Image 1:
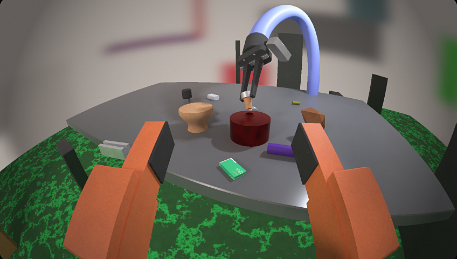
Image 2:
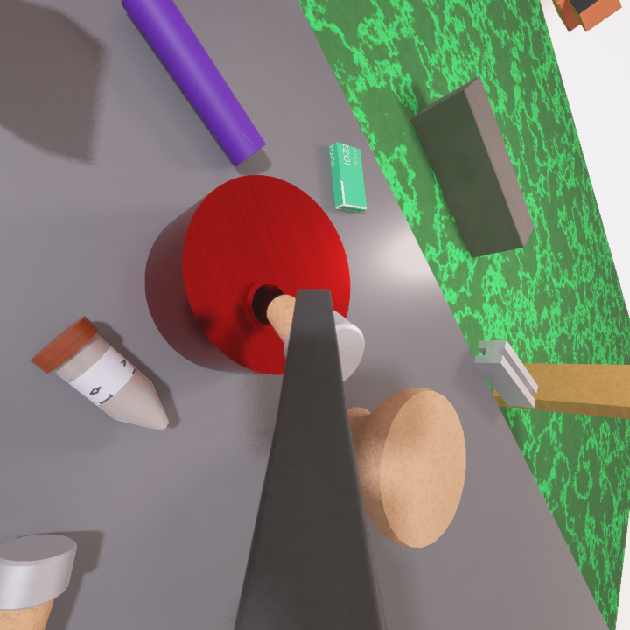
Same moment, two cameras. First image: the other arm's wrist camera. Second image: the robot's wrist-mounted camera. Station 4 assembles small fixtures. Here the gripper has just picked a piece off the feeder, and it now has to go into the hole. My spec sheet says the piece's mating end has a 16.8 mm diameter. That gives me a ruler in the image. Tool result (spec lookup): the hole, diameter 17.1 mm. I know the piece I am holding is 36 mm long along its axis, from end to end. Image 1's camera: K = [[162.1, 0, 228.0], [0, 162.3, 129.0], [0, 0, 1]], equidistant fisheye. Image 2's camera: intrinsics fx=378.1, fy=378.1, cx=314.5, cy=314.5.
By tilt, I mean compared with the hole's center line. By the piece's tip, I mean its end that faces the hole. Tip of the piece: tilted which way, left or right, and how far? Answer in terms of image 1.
14° to the right
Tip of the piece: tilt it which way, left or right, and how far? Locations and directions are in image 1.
14° to the left
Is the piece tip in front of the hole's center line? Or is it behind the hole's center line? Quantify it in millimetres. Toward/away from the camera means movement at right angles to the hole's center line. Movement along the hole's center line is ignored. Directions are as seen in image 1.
behind, 3 mm
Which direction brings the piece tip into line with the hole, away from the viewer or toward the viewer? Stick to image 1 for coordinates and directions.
toward
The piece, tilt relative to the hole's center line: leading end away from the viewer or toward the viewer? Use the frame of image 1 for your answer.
toward
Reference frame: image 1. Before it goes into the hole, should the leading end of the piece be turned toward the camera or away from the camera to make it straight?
away
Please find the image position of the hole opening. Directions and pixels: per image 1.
(249, 113)
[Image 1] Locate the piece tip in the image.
(249, 108)
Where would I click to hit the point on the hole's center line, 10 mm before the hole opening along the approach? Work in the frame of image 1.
(249, 109)
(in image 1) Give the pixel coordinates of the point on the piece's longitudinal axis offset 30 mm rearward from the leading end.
(246, 95)
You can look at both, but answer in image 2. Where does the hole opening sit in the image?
(270, 305)
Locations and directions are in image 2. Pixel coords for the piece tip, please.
(282, 310)
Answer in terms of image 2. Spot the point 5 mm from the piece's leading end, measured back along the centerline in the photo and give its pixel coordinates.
(288, 316)
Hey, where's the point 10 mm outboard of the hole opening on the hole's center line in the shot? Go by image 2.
(284, 302)
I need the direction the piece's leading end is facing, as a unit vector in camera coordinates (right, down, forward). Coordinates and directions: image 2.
[-0.53, -0.43, 0.73]
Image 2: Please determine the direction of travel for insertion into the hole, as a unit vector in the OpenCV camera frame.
[-0.65, 0.08, 0.76]
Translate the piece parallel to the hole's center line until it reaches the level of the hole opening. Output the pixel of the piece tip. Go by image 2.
(267, 312)
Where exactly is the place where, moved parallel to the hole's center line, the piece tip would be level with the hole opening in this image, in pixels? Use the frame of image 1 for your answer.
(249, 113)
